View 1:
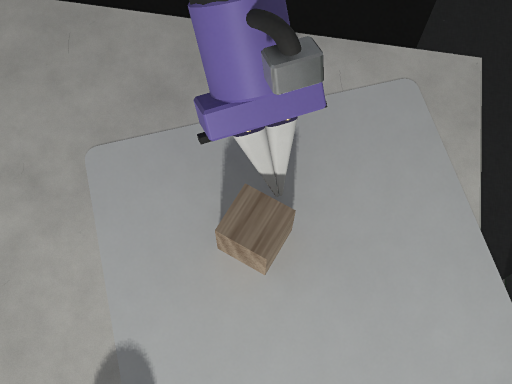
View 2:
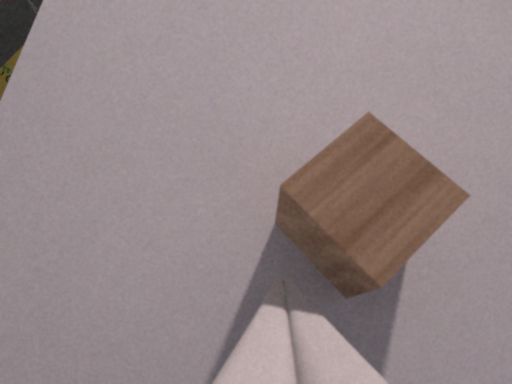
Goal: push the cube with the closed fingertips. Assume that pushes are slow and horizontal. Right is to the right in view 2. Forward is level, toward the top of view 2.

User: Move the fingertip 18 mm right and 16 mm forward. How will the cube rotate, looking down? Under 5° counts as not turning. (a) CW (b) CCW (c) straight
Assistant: c
